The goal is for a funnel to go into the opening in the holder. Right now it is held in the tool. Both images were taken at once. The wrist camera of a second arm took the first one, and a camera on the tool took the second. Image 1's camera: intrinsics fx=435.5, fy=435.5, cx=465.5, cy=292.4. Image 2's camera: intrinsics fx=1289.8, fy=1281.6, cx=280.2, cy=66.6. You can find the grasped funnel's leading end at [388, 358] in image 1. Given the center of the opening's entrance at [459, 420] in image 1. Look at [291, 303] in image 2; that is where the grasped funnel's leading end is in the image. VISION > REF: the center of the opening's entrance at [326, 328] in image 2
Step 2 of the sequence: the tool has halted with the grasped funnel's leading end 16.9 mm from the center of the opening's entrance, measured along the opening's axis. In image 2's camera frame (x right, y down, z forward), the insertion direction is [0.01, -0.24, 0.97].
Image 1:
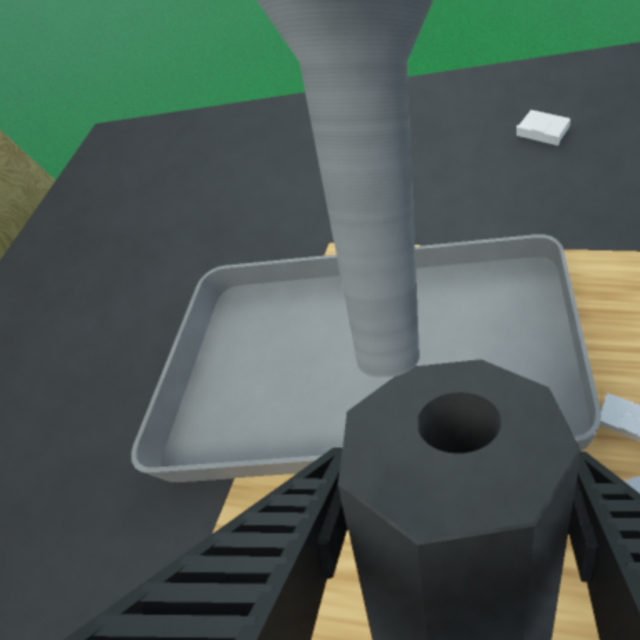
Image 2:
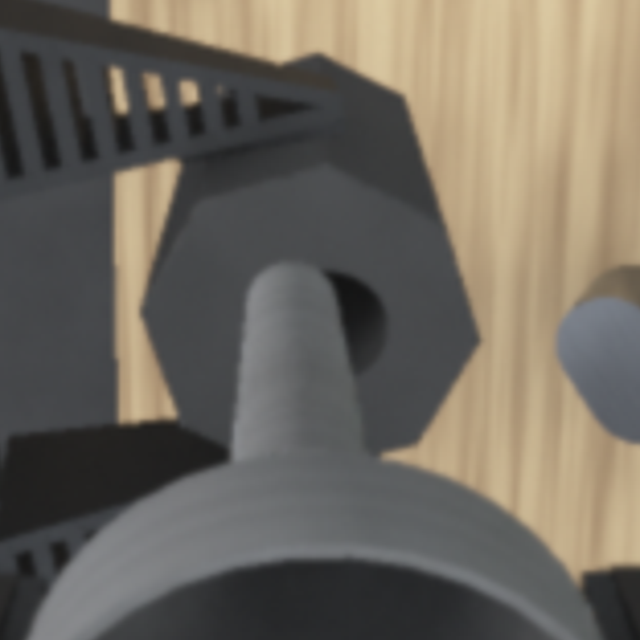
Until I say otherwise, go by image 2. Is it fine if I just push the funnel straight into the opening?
No. Move the funnel 4 mm to the right and 11 mm away from the viewer. Then slide it straight in.
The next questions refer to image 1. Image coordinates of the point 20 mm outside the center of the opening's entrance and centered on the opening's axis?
[456, 333]
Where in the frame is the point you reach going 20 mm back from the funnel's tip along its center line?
[376, 247]
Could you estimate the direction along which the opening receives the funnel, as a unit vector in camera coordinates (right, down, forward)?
[0.01, 0.89, 0.47]
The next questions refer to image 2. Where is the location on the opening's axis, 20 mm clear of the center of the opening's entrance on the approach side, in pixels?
[330, 401]
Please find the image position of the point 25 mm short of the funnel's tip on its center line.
[297, 405]
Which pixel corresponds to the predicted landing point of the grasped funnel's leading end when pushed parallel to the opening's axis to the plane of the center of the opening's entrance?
[292, 250]
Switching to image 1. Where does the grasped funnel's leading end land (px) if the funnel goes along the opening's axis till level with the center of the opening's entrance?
[397, 432]
